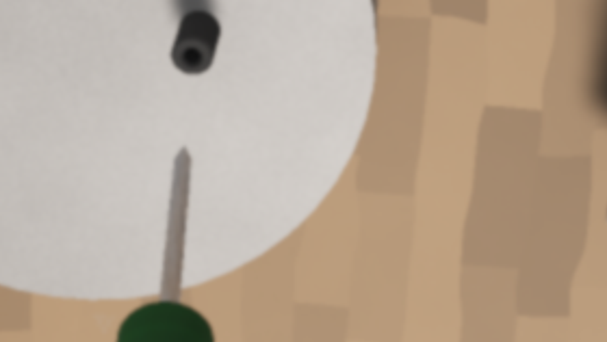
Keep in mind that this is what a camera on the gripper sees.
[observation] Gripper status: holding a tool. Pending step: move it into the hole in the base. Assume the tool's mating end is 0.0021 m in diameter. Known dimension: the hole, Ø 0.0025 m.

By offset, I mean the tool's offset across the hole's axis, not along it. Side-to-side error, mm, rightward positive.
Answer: 2.3 mm

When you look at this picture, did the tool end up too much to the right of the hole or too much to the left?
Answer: right

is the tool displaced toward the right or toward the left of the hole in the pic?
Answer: toward the right

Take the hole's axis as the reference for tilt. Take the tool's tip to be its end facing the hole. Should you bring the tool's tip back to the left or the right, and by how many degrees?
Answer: The right, 5°
